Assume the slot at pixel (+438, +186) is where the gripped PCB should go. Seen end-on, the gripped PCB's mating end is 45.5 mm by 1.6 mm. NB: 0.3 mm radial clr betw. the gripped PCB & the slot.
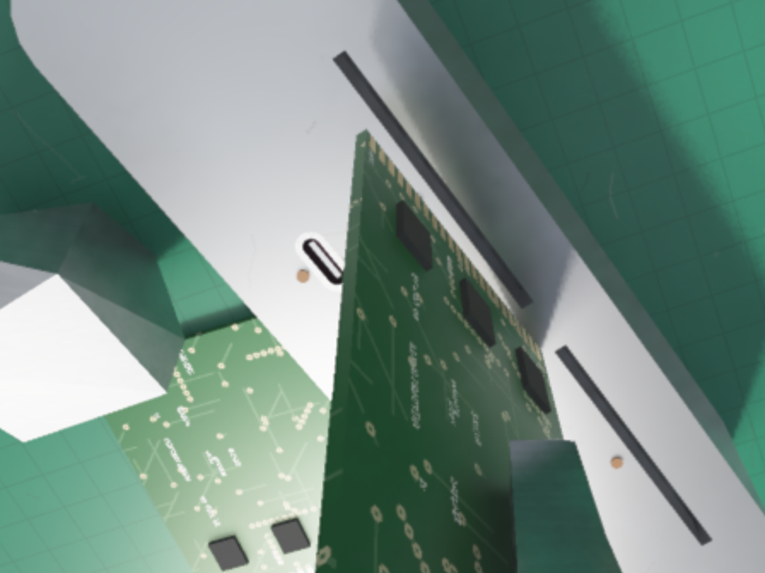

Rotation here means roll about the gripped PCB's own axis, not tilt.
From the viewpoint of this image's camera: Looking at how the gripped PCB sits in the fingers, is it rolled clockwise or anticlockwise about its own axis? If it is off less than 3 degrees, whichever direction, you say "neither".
Anticlockwise
